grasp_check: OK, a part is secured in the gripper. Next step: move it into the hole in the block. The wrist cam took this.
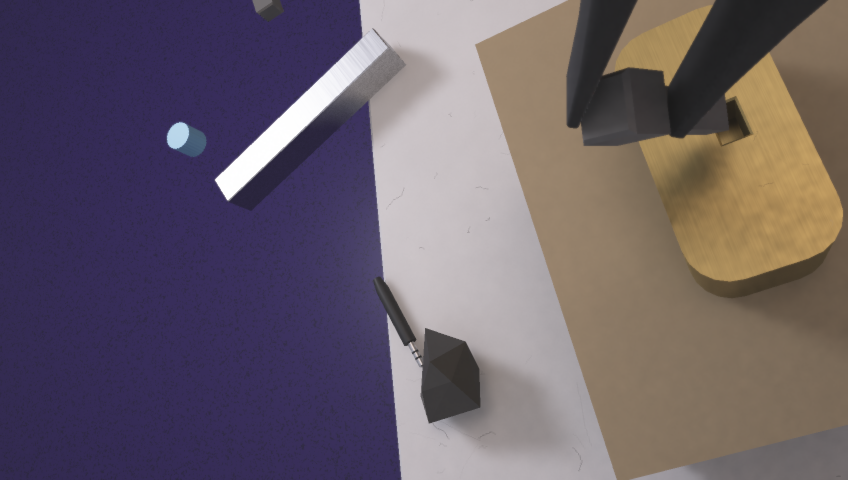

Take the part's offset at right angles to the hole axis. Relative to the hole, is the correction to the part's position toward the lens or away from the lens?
Away from the lens
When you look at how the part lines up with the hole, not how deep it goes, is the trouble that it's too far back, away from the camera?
No
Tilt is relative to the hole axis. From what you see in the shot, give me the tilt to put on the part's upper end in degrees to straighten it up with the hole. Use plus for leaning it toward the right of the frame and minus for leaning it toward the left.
28°
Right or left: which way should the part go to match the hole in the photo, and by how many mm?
Right, 2.5 mm
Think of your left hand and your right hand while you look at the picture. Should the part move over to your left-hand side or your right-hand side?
It should move over to the right-hand side.
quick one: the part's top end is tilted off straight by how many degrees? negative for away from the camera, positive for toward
+15°
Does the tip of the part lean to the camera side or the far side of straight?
It leans to the far side, by 15°.
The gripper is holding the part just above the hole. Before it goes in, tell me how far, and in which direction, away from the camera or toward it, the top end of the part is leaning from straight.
15 degrees, toward the camera
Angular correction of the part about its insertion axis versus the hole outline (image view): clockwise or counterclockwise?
counterclockwise
